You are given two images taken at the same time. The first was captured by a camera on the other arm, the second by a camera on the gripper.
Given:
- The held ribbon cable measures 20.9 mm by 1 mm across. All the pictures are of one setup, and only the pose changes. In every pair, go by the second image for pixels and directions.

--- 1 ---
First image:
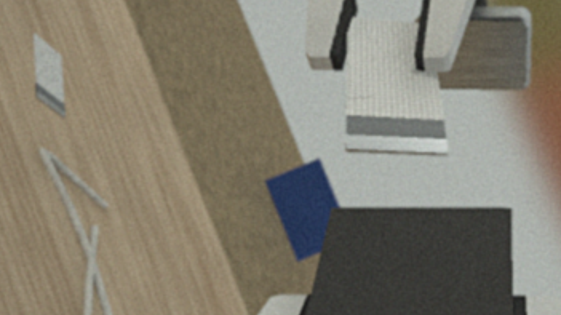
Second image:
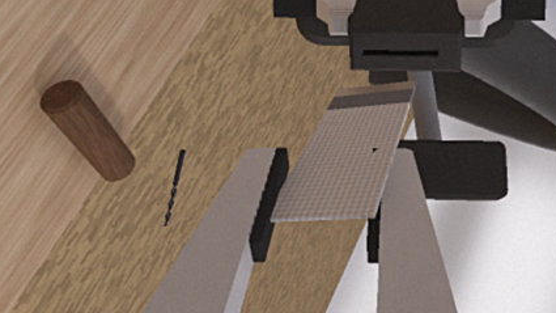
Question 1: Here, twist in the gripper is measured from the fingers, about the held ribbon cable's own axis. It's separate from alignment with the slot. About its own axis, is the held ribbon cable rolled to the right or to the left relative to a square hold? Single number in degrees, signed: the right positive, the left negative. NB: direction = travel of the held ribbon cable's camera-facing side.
-12.9
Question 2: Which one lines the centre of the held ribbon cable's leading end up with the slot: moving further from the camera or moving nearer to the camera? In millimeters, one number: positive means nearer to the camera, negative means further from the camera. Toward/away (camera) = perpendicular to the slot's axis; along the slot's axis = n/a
+1.5
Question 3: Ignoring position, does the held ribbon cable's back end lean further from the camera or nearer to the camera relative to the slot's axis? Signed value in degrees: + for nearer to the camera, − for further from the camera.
-1.0
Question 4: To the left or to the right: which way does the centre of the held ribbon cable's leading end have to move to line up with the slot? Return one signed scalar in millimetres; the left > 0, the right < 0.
-5.4
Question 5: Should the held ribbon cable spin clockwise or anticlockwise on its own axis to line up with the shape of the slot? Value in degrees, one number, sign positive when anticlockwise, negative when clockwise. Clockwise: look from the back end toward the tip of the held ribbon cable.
-12.9
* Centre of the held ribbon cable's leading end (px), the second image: (376, 86)
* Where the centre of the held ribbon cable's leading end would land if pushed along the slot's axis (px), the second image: (380, 56)
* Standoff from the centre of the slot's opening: 17.4 mm

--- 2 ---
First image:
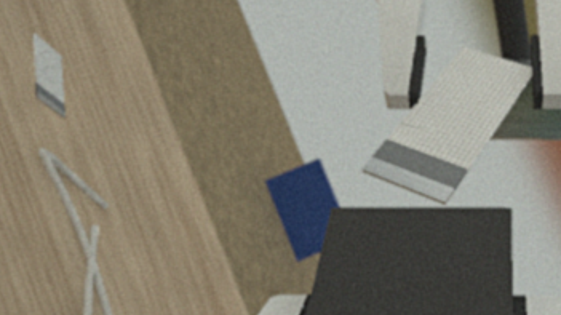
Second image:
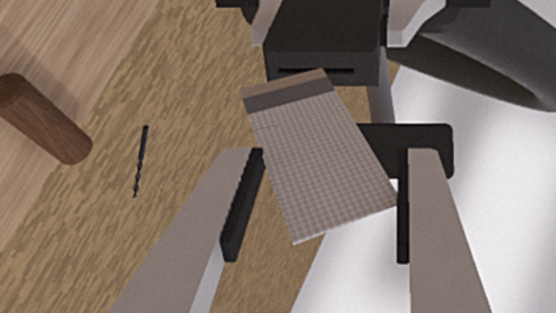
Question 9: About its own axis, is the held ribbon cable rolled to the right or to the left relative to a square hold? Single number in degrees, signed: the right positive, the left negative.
+0.4
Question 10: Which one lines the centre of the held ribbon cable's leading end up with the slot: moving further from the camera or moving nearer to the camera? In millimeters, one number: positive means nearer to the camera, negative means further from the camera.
-5.9
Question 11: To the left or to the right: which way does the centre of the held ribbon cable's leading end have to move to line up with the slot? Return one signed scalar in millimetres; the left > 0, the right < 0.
-7.7
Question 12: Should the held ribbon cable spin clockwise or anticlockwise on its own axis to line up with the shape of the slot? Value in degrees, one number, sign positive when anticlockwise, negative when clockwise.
0.0
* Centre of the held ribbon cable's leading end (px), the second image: (282, 79)
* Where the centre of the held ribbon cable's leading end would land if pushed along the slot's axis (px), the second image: (293, 46)
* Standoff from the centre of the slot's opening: 16.1 mm

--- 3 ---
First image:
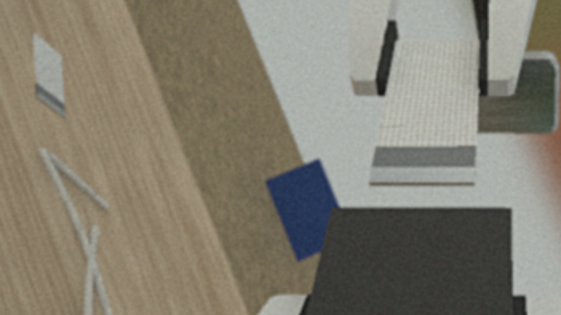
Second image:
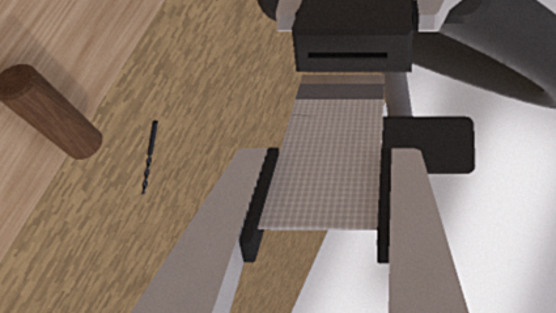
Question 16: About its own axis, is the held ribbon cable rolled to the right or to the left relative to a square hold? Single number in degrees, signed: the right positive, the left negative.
0.0
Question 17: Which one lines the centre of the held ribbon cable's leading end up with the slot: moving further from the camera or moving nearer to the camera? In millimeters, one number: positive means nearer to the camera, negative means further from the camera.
0.0
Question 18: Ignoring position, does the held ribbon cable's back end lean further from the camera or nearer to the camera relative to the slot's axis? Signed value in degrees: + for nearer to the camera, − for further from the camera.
0.0
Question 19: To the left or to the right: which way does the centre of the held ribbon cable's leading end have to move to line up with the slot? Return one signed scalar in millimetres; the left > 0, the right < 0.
0.0
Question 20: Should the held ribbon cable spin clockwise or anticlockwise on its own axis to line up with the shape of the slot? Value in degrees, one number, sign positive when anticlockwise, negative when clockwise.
0.0
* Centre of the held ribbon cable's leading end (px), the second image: (343, 76)
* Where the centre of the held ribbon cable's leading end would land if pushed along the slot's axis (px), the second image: (347, 55)
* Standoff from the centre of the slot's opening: 9.8 mm
